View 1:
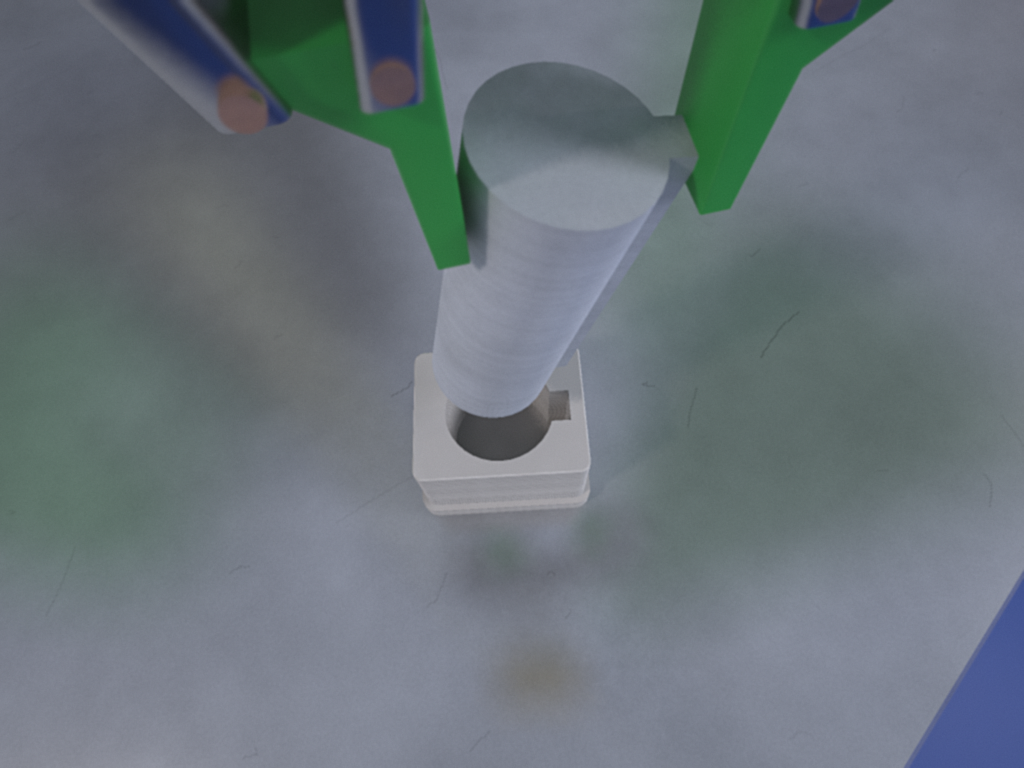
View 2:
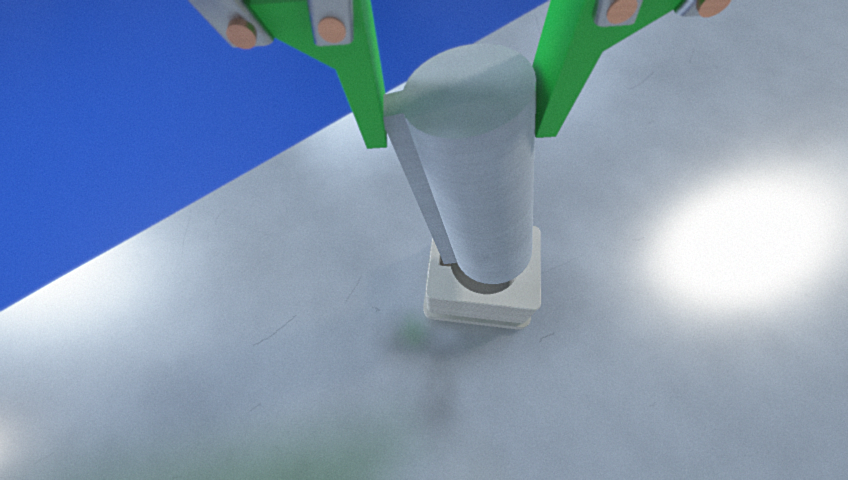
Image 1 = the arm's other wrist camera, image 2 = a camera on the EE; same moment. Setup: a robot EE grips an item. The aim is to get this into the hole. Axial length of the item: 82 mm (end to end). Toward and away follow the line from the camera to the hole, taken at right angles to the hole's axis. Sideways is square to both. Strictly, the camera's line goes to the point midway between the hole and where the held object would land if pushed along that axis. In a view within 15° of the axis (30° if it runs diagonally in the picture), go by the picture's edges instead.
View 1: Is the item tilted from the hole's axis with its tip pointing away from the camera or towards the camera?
away

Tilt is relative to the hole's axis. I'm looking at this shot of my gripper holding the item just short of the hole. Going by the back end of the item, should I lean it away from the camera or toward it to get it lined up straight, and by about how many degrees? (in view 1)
Away from the camera, 5°

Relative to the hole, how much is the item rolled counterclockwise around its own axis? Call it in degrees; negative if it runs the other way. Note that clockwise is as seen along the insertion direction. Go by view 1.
10

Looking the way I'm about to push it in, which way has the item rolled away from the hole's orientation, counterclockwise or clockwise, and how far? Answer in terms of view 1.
Counterclockwise, 10°.
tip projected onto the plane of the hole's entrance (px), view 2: (485, 268)
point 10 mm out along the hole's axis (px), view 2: (487, 252)
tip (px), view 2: (492, 248)

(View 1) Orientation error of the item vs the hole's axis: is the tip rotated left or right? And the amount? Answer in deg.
left, 12 degrees

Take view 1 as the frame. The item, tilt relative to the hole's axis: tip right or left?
left
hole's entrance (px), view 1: (498, 408)
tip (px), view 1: (490, 362)
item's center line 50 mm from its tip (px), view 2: (480, 173)
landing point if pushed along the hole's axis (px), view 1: (495, 397)
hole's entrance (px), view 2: (484, 260)
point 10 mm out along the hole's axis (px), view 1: (496, 395)
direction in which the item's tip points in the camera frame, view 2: [0.24, 0.49, 0.84]
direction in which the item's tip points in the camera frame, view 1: [-0.17, 0.36, 0.92]
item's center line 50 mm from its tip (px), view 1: (526, 260)

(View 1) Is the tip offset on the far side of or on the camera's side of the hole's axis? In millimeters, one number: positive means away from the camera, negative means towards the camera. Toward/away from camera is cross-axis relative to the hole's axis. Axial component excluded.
3.8

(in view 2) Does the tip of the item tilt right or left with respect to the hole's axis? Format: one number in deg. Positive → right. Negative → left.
13

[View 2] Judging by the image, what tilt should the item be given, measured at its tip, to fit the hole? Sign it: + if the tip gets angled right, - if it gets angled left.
-13°
